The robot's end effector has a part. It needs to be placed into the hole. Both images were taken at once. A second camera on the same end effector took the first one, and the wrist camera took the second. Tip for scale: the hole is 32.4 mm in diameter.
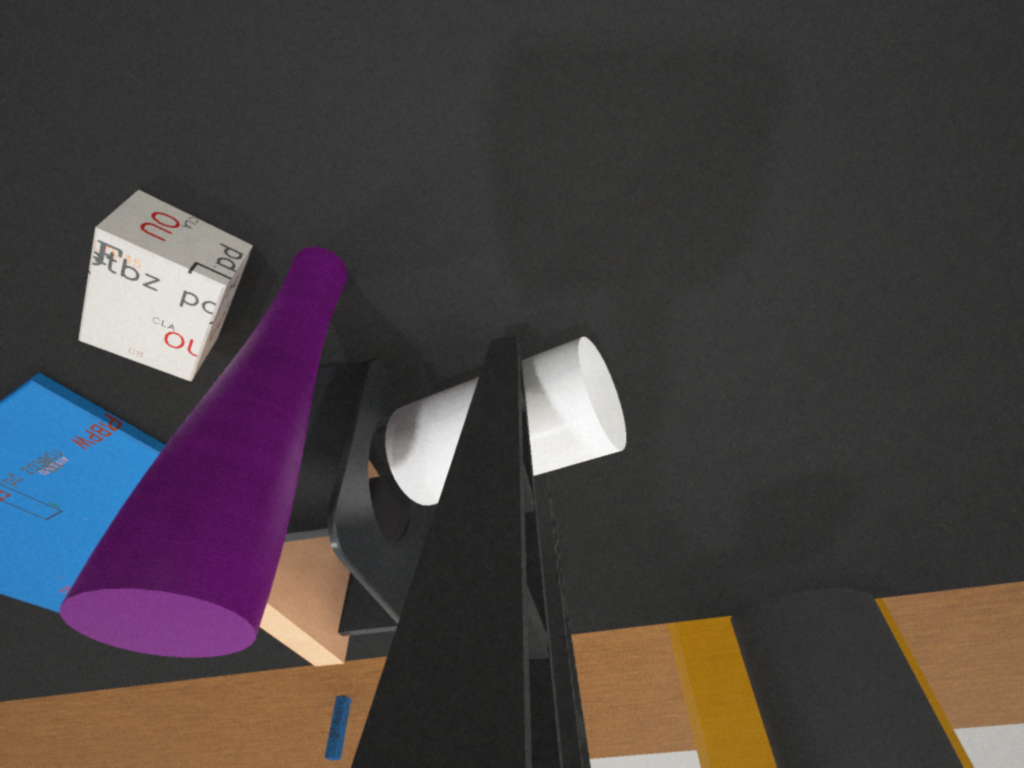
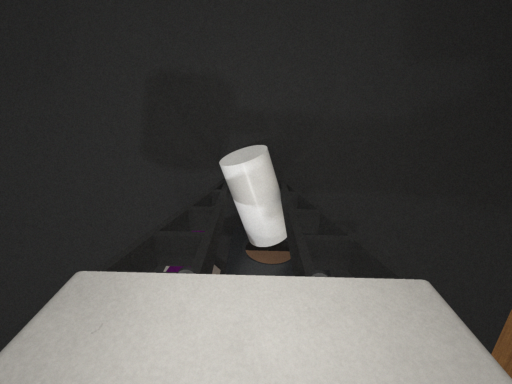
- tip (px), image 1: [419, 454]
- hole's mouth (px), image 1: [395, 481]
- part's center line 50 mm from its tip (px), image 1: [578, 401]
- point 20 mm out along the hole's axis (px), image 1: [464, 471]
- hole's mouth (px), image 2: [270, 247]
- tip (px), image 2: [269, 232]
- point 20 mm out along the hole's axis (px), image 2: [271, 220]
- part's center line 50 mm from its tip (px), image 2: [246, 165]
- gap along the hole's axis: 6 mm
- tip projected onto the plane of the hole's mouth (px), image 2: [269, 240]
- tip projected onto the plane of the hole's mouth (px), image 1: [398, 457]
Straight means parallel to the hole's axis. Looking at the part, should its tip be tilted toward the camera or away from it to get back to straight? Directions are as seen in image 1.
toward
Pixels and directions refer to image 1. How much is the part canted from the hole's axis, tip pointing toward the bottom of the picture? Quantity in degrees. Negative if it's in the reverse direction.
8
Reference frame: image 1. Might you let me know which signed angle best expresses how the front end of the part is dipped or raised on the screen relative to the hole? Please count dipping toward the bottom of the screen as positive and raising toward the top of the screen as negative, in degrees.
+8°
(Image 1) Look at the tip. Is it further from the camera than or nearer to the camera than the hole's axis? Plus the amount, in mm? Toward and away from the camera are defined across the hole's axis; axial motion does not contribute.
further, 5 mm
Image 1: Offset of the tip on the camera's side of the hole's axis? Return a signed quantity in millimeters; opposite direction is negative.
-5
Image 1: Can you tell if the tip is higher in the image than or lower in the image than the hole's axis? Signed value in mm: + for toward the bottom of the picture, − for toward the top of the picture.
-6
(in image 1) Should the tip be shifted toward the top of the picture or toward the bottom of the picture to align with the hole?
down
